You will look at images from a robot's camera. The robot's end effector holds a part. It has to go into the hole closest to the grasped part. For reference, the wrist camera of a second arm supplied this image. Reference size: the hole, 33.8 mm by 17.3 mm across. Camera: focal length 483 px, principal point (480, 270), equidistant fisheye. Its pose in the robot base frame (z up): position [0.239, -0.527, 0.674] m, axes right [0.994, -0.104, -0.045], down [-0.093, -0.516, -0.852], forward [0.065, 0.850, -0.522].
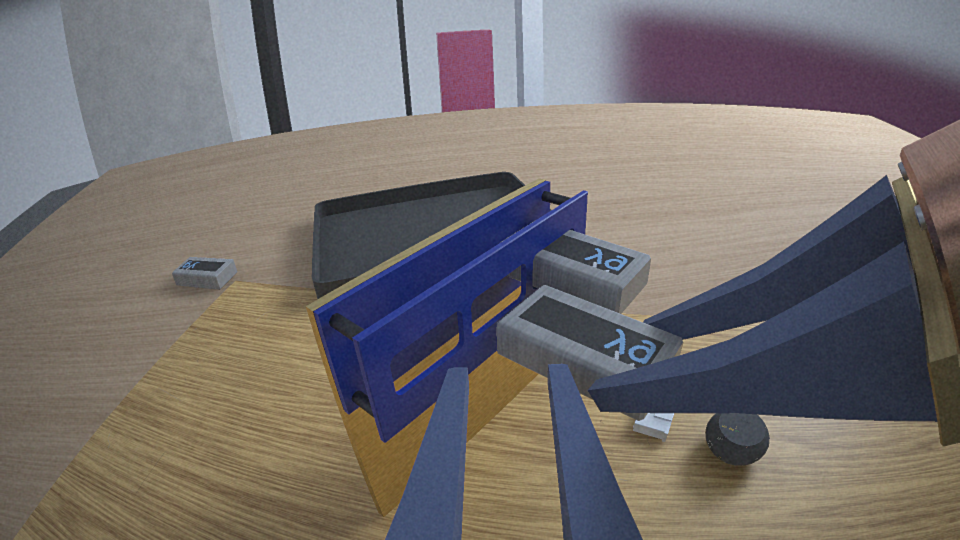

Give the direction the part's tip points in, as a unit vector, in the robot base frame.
[-0.70, 0.72, 0.00]
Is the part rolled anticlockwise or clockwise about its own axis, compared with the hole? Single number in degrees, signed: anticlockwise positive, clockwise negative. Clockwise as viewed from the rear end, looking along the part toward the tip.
0
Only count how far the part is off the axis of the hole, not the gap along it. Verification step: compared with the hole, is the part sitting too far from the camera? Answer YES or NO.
YES
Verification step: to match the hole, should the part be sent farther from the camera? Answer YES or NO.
NO
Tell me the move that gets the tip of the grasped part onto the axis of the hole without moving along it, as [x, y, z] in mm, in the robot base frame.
[-0.3, -0.3, 5.0]
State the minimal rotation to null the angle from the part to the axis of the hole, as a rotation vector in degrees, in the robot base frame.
[0, 0, 0]
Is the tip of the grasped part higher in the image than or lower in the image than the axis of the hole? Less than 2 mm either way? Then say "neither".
Lower
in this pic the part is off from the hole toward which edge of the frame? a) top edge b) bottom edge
b
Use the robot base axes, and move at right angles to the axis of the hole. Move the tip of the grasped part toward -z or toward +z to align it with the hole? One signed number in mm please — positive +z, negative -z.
+5
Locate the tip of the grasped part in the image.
(520, 317)
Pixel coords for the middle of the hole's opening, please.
(500, 299)
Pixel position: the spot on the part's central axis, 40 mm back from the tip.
(614, 358)
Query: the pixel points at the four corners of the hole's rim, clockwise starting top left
(470, 301), (526, 261), (526, 297), (473, 339)
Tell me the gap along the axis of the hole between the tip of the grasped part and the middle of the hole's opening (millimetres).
9 mm
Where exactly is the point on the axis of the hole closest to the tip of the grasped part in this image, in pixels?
(519, 307)
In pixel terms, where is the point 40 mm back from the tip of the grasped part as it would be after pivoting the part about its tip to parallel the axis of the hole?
(614, 358)
